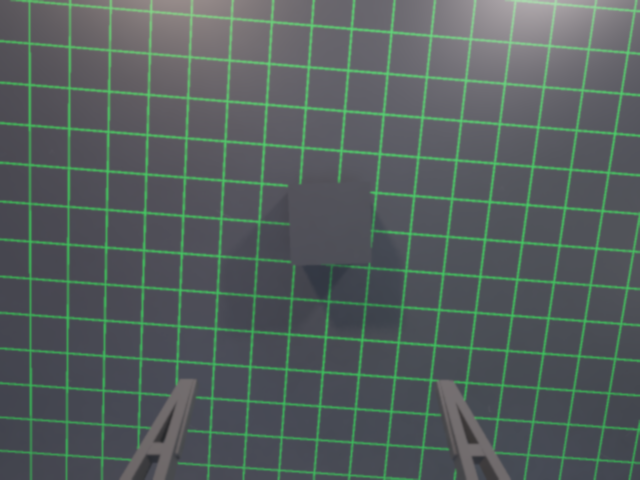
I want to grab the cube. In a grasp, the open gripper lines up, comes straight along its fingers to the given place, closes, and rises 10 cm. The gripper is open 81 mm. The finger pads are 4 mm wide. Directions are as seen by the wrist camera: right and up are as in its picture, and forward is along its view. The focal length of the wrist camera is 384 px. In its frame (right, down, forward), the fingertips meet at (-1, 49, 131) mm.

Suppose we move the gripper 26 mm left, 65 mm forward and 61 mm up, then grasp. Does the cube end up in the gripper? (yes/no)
no
